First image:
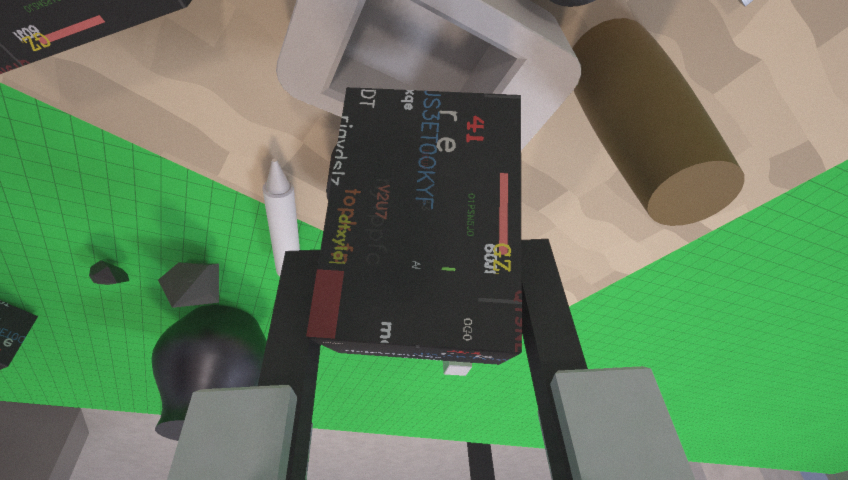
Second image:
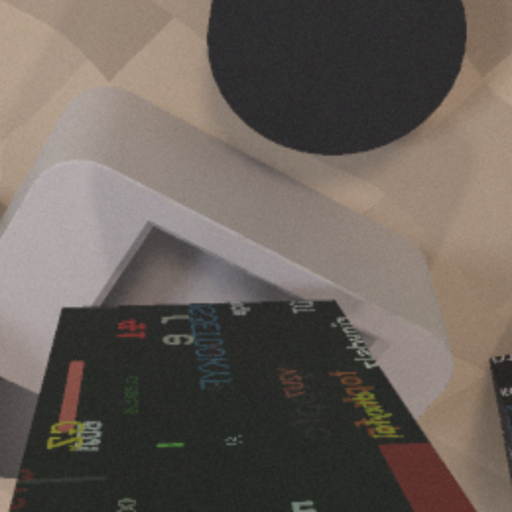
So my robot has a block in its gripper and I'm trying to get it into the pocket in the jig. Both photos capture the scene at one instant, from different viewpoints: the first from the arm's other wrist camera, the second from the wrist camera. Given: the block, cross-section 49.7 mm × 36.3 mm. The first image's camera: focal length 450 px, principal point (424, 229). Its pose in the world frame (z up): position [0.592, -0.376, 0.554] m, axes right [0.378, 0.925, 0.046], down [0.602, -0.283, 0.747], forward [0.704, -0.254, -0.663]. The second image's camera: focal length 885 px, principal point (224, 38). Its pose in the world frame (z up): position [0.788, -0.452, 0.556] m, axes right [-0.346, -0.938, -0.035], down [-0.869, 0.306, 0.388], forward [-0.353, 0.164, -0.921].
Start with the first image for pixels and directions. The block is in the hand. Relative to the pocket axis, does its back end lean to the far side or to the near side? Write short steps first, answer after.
If it were straight, the block would be seen about 36° from end-on
It's seen about 57° from end-on
Its back end leans 57 - 36 = 21° to the far side, so its leading end points to the near side
=> far side
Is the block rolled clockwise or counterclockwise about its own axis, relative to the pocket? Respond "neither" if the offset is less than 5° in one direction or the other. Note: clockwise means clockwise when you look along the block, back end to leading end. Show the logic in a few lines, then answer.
Across its leading end, its midline runs from (356, 122) to (510, 130)
Matched to the pocket, that would run from (360, 99) to (495, 149)
So it's rolled about 30° counterclockwise
=> counterclockwise
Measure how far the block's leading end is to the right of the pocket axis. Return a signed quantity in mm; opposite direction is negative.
+2.3
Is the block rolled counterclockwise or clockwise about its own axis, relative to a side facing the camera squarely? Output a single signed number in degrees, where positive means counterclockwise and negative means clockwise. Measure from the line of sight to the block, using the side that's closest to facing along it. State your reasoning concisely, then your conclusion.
Across its leading end, its midline runs from (356, 122) to (510, 130)
Square to the camera, that would run from (356, 120) to (510, 132)
So it's rolled about 3° counterclockwise
=> +3
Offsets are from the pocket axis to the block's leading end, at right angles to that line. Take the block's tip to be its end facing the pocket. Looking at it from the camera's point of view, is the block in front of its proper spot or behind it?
behind
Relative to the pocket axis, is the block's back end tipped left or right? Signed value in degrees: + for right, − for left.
-8
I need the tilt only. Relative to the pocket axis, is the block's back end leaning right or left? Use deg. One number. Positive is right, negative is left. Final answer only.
-8
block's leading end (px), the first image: (433, 126)
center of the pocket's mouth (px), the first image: (421, 76)
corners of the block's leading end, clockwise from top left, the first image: (346, 86), (521, 94), (502, 158), (365, 151)
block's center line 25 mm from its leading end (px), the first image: (427, 196)
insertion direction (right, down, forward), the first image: [-0.05, -0.75, 0.66]
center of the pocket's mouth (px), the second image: (218, 355)
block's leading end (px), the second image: (200, 401)
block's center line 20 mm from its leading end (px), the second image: (208, 456)
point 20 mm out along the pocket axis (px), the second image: (214, 433)
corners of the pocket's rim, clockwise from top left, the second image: (152, 231), (378, 346), (277, 464), (63, 364)
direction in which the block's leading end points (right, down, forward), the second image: [-0.10, -0.03, 0.99]
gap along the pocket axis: 19.1 mm
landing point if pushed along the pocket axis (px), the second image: (205, 329)
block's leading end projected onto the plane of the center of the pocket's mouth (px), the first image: (430, 93)
